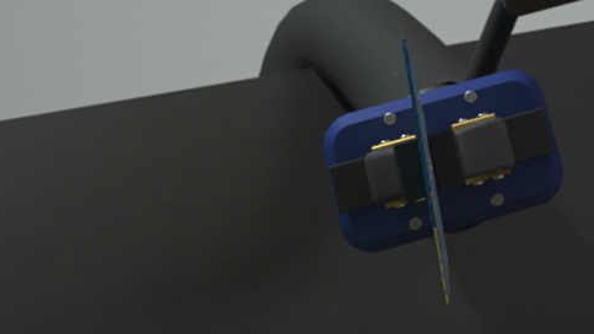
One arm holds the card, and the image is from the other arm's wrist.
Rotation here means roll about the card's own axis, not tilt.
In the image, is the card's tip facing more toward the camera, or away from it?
toward
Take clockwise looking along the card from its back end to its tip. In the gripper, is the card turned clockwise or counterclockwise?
counterclockwise
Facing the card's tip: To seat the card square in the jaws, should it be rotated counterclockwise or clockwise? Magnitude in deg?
counterclockwise, 4°
